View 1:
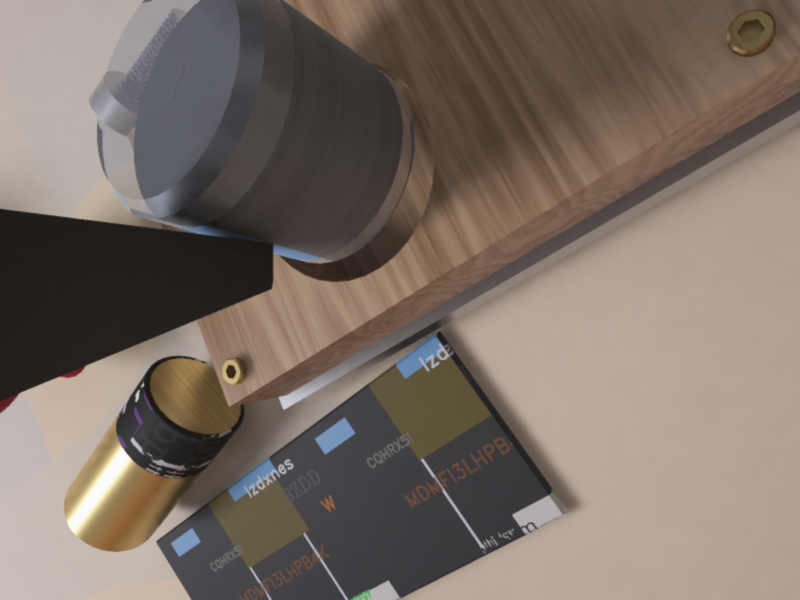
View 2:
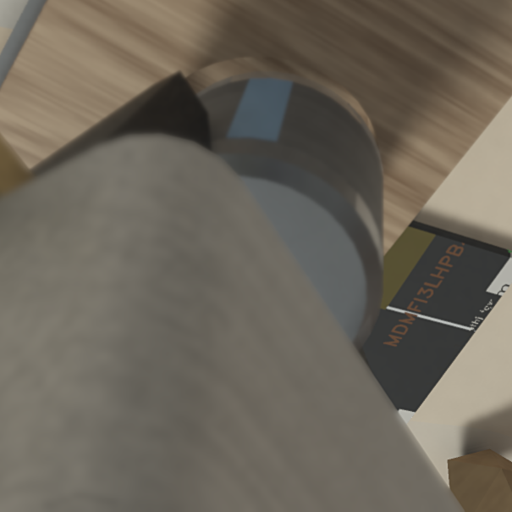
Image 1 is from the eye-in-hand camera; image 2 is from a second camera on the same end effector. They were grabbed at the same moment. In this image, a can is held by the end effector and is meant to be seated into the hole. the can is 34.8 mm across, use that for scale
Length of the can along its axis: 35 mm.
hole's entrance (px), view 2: (256, 173)
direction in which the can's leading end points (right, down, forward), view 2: [0.11, -0.42, 0.90]
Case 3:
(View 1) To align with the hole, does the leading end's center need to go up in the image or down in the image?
down
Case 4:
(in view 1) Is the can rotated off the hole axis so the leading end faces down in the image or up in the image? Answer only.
down
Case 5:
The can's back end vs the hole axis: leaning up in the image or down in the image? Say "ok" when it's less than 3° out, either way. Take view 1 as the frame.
up
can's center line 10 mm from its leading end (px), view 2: (264, 202)
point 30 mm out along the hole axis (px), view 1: (209, 134)
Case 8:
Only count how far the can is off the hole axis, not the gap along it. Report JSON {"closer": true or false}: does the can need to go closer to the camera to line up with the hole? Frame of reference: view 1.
{"closer": false}
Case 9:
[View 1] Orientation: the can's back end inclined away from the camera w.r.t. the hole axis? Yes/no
yes
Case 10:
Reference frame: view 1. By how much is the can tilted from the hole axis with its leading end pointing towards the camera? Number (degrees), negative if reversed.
8
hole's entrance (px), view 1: (336, 172)
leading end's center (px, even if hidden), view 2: (271, 174)
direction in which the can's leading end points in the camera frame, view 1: [0.58, 0.14, 0.80]
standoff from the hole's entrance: 2.8 mm
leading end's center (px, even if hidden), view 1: (338, 167)
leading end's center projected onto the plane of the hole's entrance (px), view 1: (348, 170)
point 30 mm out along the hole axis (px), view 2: (265, 281)
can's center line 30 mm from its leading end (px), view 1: (193, 99)
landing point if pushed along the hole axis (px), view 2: (270, 165)
